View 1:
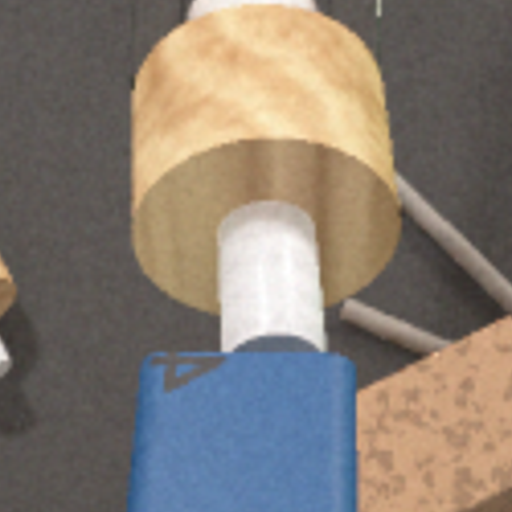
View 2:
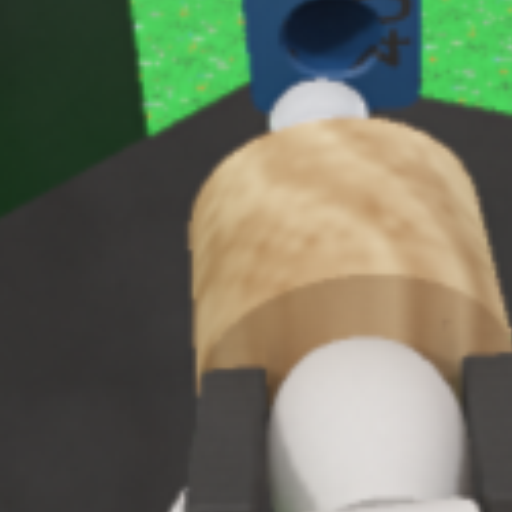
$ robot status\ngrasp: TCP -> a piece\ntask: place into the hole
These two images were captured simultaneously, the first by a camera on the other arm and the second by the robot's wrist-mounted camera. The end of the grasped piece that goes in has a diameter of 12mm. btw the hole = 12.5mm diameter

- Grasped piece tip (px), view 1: (274, 364)
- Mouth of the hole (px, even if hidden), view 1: (251, 415)
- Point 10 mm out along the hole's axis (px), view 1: (254, 342)
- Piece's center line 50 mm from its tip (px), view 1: (255, 69)
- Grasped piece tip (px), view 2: (318, 116)
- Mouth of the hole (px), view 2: (332, 38)
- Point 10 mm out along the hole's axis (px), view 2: (334, 87)
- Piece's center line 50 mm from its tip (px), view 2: (365, 436)
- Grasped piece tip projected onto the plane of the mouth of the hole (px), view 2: (317, 65)
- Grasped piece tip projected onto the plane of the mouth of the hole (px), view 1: (272, 438)
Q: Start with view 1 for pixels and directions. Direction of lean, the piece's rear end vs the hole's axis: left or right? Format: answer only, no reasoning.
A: Left
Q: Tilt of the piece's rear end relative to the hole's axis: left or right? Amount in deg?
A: Left, 4.4 deg
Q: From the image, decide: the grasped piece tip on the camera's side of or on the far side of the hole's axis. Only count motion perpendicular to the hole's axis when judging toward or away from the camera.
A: Far side
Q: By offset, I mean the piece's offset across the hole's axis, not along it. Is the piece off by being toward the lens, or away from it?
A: Away from the lens, 4.2 mm.
